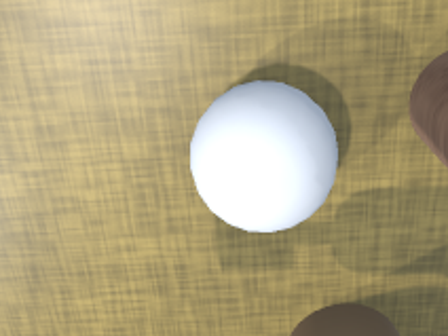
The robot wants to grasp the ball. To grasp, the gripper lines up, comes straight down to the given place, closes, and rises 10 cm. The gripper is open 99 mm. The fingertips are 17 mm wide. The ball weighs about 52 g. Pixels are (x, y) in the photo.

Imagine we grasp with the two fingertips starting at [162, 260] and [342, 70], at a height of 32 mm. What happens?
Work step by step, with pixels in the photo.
Way in: clear.
The fingers overlap it by 23 mm from their tips.
Width at the pads: 53 mm
Once gripped, the pads press on it about 10° from head-on.
Weight: about 52 g
Center of mass: [263, 158], 2 mm horizontally from the middle of where it's gripped
The pads can hold that.
Answer: It's held firmly, and lifts cleanly.
